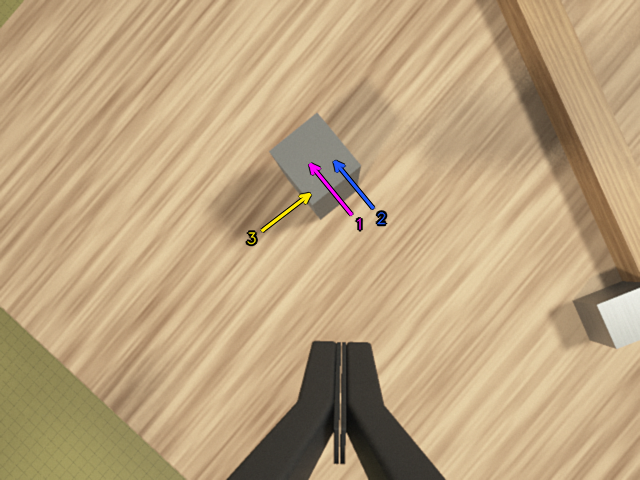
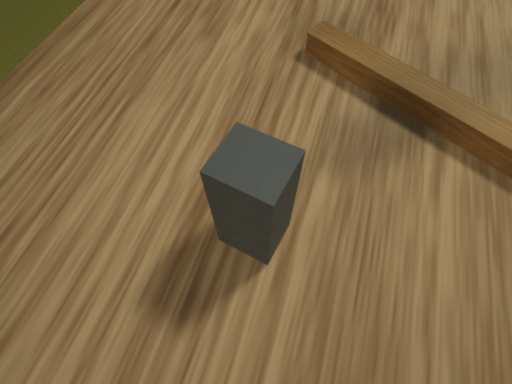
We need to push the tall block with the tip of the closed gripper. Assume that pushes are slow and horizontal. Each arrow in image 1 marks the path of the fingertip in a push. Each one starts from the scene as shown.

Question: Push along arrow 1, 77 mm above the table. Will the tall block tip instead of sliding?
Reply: Yes.

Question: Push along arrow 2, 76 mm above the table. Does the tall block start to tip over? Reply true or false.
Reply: true
